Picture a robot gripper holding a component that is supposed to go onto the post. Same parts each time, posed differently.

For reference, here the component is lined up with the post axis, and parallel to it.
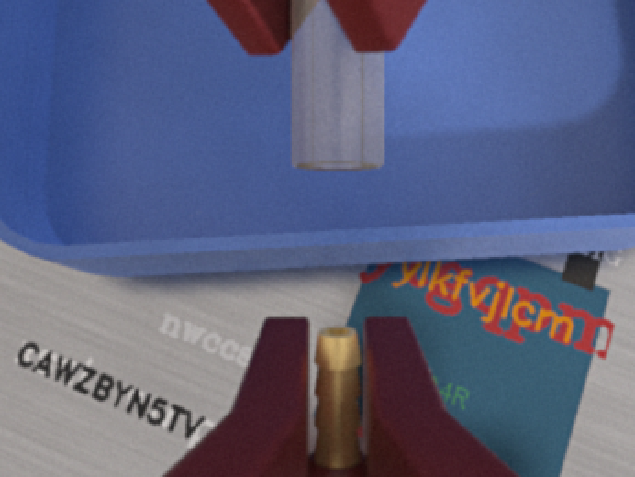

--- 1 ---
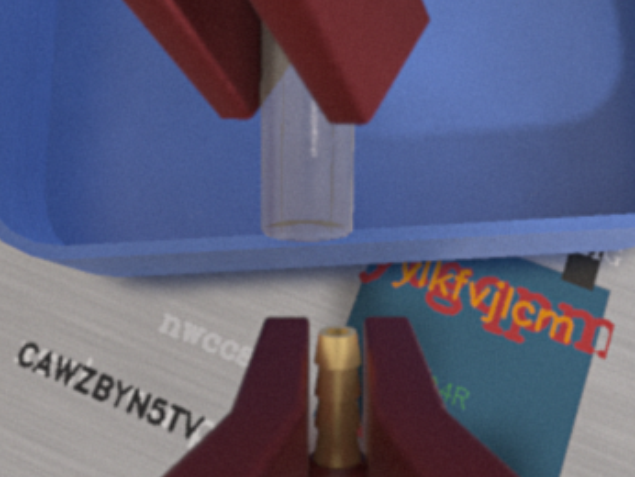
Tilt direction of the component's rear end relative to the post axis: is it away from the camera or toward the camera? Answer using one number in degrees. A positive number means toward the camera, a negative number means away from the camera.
+4
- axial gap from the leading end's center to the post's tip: 12 mm

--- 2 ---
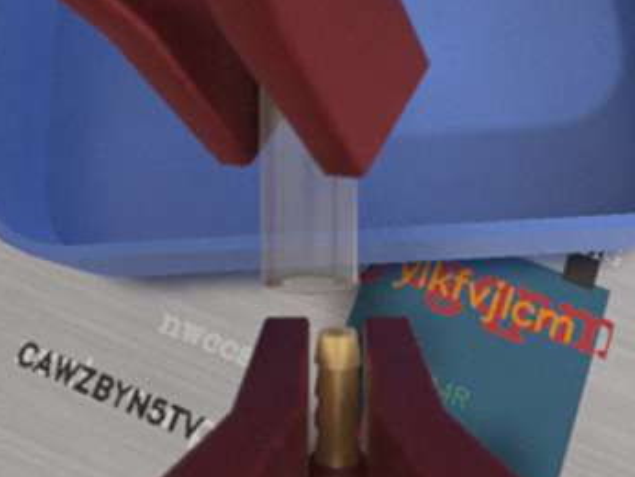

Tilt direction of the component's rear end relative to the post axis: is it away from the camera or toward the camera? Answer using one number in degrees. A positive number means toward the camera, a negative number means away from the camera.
0
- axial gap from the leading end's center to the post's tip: 7 mm

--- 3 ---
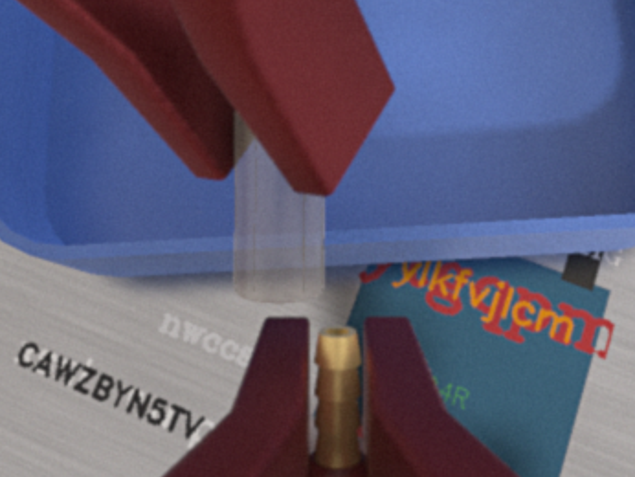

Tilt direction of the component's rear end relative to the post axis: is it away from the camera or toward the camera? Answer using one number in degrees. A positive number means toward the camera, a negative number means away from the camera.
+1
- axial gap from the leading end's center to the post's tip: 4 mm

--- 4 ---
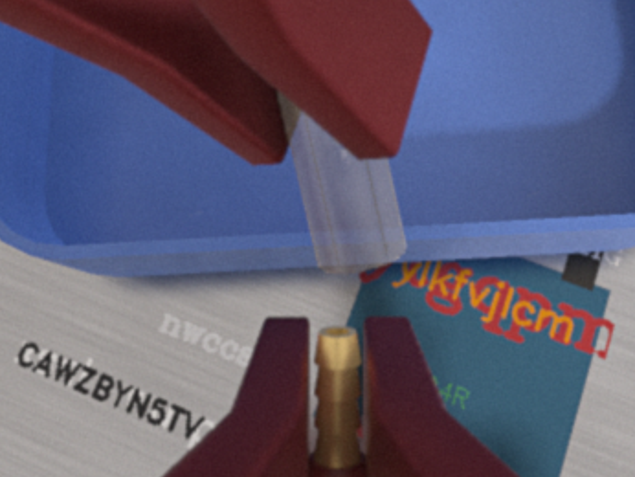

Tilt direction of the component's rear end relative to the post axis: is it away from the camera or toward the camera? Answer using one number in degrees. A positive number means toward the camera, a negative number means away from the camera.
+6
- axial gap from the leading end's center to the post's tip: 9 mm
